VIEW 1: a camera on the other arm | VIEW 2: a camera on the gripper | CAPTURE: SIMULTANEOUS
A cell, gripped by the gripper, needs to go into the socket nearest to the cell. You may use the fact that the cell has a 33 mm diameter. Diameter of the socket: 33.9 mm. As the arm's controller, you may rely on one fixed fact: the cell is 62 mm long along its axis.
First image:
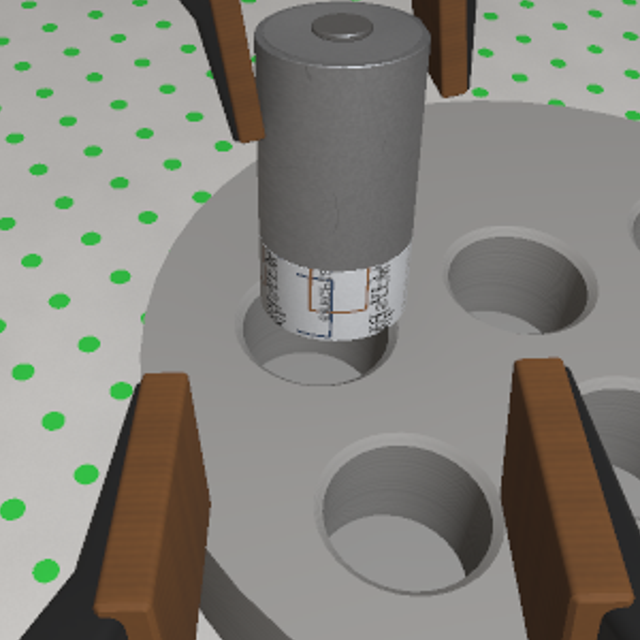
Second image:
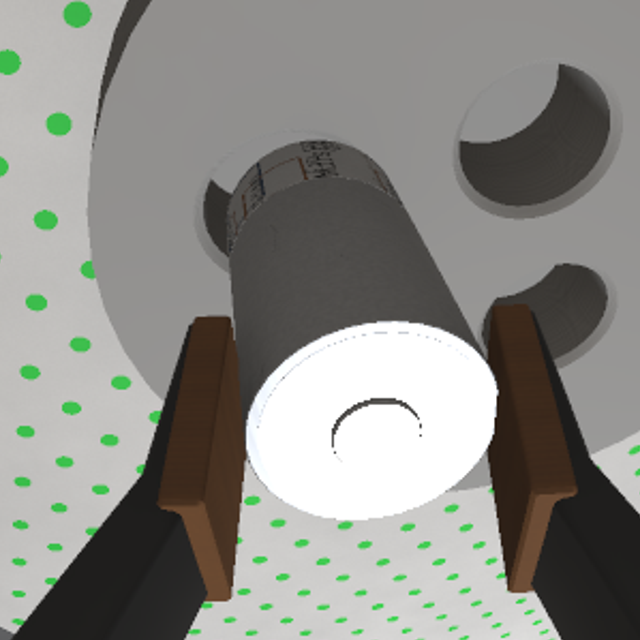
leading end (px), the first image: (333, 297)
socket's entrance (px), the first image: (316, 323)
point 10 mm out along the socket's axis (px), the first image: (319, 292)
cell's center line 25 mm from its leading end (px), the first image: (336, 200)
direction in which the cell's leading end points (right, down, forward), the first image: [0.01, 0.77, 0.64]
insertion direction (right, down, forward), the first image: [-0.03, 0.65, 0.76]
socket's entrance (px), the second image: (289, 212)
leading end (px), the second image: (313, 221)
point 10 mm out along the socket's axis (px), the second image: (297, 242)
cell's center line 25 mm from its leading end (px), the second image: (333, 287)
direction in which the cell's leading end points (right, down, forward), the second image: [-0.11, -0.53, 0.84]
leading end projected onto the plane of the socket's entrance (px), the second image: (308, 202)
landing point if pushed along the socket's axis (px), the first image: (331, 316)

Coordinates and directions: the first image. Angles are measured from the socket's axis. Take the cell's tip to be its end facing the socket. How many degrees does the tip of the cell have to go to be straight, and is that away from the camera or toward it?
9°, away from the camera

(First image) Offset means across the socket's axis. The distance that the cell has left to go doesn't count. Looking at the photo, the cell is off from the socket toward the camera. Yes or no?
No

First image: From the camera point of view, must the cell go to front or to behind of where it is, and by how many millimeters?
To front, 2.6 mm

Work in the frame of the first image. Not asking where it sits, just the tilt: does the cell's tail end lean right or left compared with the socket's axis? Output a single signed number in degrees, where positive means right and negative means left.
-4

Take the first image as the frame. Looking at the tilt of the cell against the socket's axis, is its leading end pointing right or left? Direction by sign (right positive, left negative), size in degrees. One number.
4
